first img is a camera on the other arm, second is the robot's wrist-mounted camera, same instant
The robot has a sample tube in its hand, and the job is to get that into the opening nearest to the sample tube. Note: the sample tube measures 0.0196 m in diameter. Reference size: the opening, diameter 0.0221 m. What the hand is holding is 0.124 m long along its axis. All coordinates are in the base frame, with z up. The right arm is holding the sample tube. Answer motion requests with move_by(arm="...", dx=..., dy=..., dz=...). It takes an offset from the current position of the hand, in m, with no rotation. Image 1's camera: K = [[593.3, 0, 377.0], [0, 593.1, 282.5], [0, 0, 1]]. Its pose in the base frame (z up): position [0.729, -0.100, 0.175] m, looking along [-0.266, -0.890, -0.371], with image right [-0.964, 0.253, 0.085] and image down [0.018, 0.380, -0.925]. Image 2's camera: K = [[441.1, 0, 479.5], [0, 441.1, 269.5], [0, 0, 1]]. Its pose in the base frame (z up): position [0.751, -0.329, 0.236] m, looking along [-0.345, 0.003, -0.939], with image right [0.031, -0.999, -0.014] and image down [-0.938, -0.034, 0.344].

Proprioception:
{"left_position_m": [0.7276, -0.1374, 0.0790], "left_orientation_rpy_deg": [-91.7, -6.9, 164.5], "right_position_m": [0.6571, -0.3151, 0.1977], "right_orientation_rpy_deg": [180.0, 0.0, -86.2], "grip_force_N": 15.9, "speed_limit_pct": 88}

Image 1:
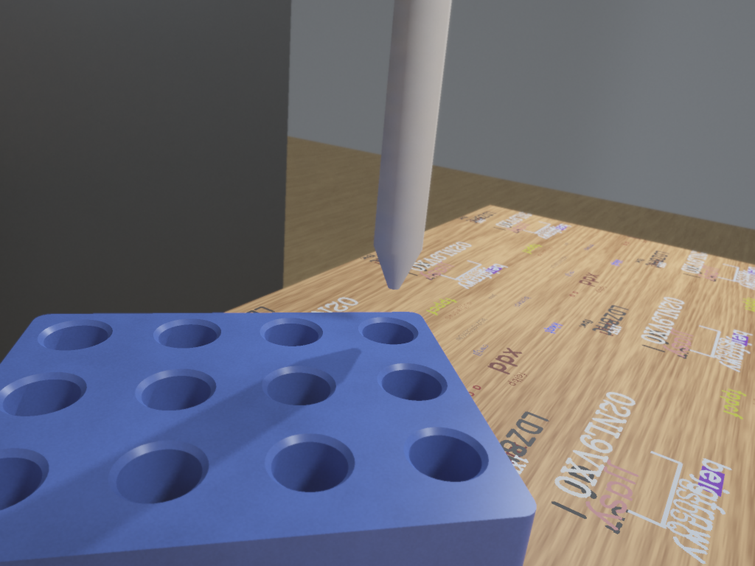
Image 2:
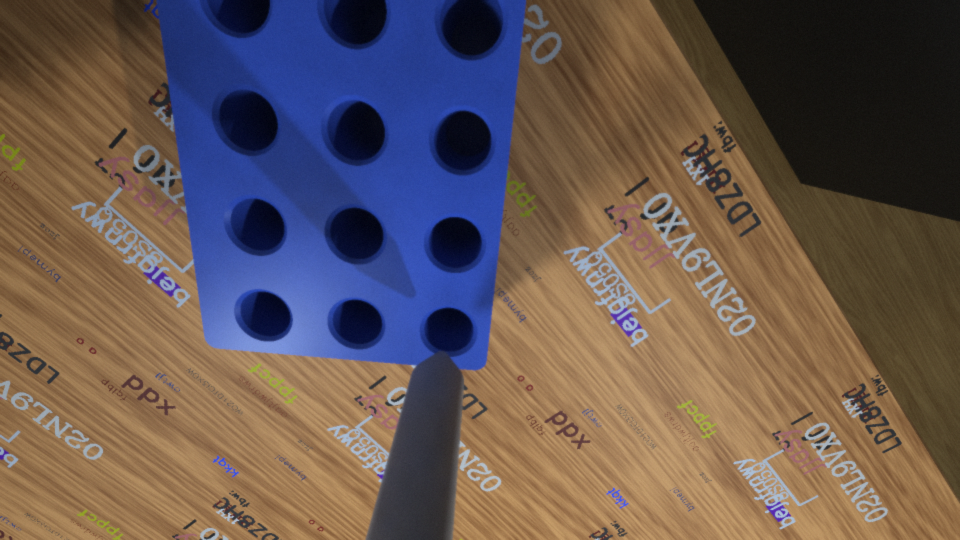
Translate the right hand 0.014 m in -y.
move_by(arm="right", dx=0.0000, dy=-0.0140, dz=0.0000)
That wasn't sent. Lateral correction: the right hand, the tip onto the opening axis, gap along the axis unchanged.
move_by(arm="right", dx=0.0001, dy=-0.0011, dz=0.0000)
